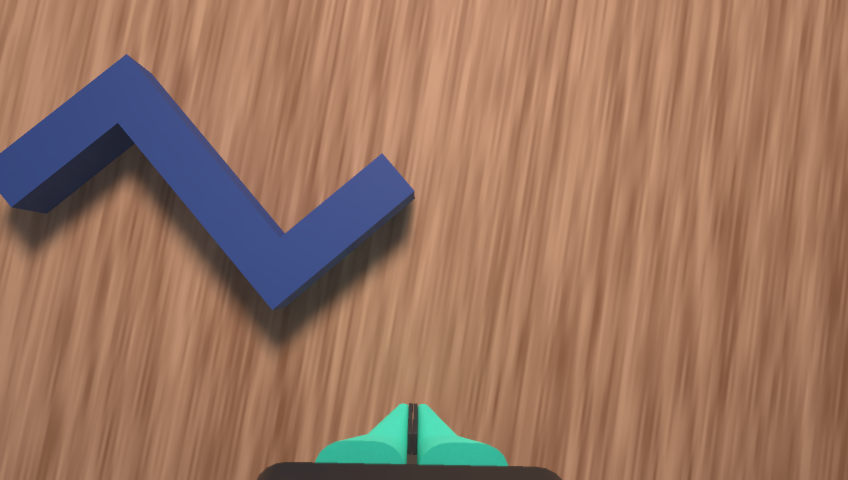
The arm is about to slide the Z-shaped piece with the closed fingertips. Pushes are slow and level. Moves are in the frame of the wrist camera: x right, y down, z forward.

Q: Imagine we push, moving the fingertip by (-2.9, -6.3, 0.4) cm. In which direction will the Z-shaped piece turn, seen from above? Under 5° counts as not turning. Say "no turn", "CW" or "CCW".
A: CCW
